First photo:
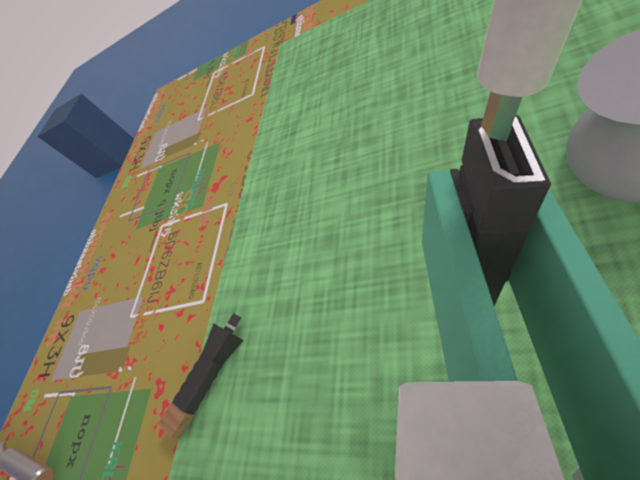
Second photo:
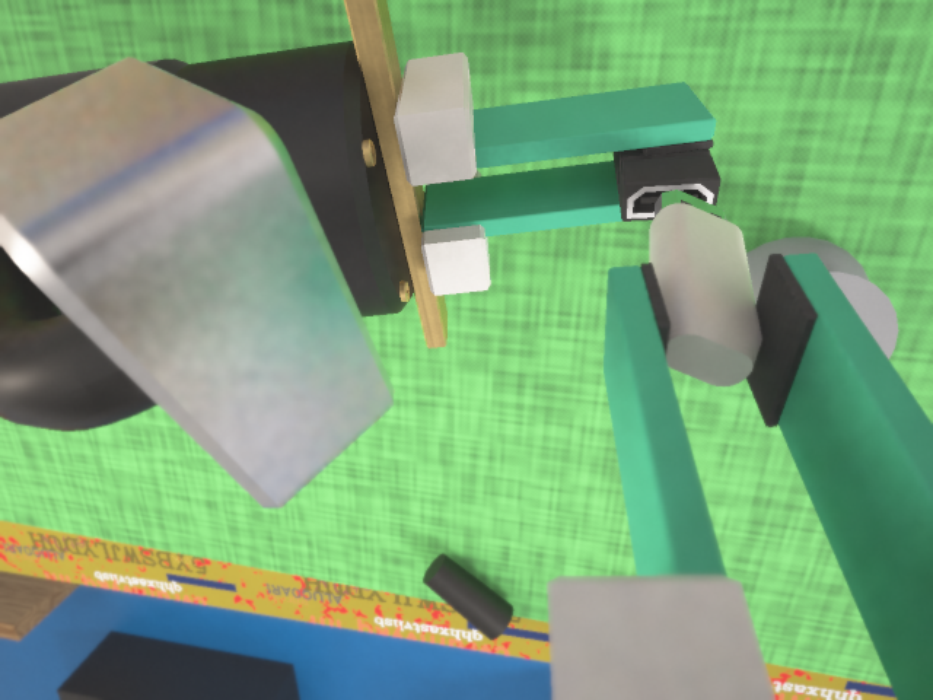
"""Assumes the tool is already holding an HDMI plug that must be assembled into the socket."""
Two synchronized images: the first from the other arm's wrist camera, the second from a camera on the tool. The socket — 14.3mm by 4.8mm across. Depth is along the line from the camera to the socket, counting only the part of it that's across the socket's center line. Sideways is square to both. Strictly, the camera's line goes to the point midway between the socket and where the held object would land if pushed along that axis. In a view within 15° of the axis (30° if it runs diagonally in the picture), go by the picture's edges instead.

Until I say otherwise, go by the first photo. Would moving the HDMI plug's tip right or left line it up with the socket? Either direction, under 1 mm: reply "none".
right
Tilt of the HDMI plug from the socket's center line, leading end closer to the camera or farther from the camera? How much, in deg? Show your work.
If it were straight, the HDMI plug would be seen about 56° from end-on
It's seen about 50° from end-on
Its rear end leans 56 - 50 = 6° closer to the camera, so its leading end points farther from the camera
Answer: farther, 6 deg
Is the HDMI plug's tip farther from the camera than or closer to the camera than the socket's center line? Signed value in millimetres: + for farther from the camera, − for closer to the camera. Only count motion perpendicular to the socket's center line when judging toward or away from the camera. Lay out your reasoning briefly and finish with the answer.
The first photo: leading end at (501, 110), socket at (507, 147)
The second photo: leading end at (693, 208), socket at (669, 201)
Let g be the gap along the axis, d the offset away from the first photo's camera, and s the offset to the right in the first photo
s ≈ -2.5 mm
In the first photo it looks 5.7 mm out along the axis: 0.79 g + 0.62 d + 0.01 s = 5.7
In the second photo it looks 3.8 mm across the axis (right is positive): 0.75 d - 0.66 s = 3.8
Solving: g = 5.0 mm, d = 2.9 mm
Answer: 2.9
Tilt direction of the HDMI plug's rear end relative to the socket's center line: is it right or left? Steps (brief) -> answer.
Leading end at (501, 110)
10 mm back along its center line: (519, 55)
If it were straight, that would be at (518, 51)
The difference has a component of 2.6 px right
At about 7.34 px/mm, that's 2.6 / 7.34 = 0.4 mm
Its rear end leans asin(0.4 / 10) = 2° that way, so its leading end points left
Answer: right
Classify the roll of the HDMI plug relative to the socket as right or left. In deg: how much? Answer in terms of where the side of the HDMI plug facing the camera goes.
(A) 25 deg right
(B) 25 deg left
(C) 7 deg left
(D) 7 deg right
B
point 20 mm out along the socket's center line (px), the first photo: (545, 27)
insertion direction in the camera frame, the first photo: [0.12, 0.61, 0.78]
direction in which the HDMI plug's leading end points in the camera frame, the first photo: [0.13, 0.52, 0.84]
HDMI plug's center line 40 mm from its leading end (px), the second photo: (705, 348)
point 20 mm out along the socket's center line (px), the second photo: (684, 258)
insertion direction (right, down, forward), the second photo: [0.12, -0.69, 0.71]
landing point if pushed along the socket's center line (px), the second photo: (689, 195)
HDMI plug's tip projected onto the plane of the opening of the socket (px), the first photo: (495, 135)
